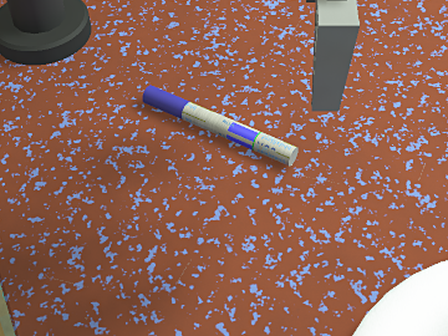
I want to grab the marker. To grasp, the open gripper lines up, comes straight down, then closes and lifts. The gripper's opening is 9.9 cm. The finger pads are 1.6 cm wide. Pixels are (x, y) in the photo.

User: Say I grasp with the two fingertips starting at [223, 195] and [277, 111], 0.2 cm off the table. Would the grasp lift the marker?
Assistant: Yes
